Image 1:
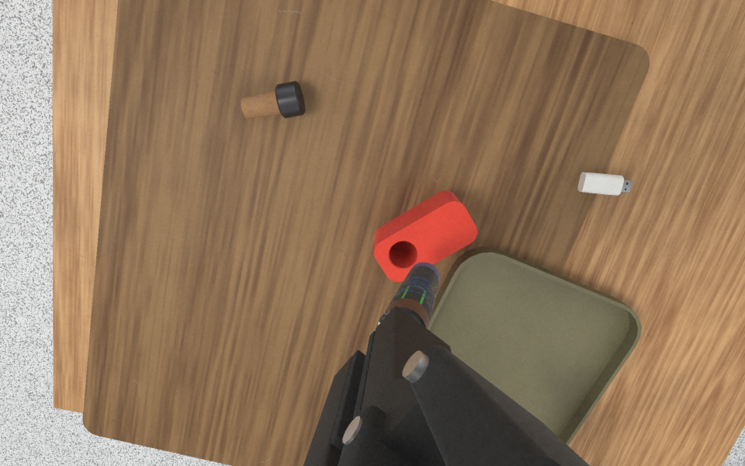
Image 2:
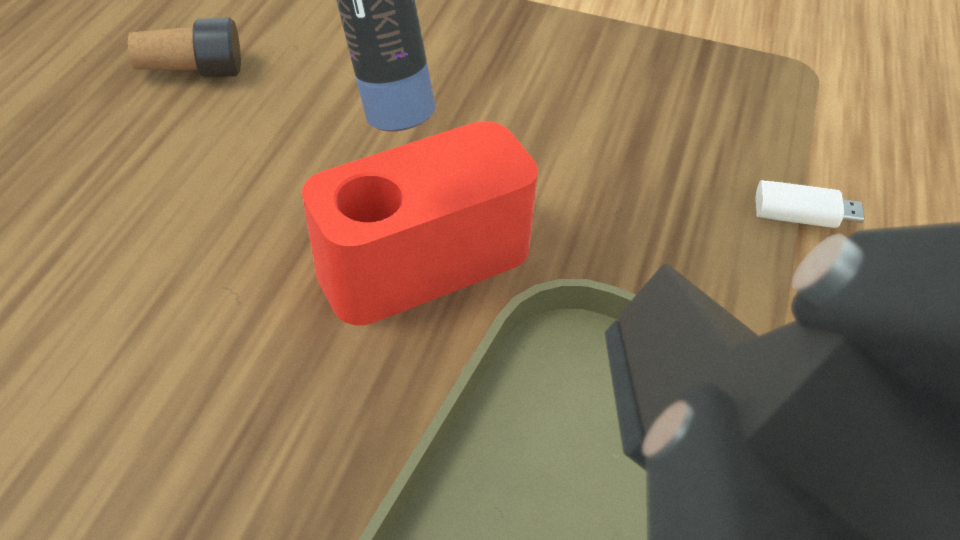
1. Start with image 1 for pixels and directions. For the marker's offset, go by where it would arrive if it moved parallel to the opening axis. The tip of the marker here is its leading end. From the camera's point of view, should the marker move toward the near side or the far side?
Toward the near side.

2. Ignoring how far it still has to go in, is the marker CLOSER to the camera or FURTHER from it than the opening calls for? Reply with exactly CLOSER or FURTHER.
FURTHER

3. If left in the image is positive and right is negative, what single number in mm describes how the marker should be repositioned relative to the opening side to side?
+9 mm

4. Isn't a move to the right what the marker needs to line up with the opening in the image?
No

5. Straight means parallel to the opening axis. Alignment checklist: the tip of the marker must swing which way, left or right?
left

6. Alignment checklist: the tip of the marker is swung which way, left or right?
right

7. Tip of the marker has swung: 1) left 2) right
2

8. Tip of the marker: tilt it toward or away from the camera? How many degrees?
Toward, 13°

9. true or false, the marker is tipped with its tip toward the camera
false

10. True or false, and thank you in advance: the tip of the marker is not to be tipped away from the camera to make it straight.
True
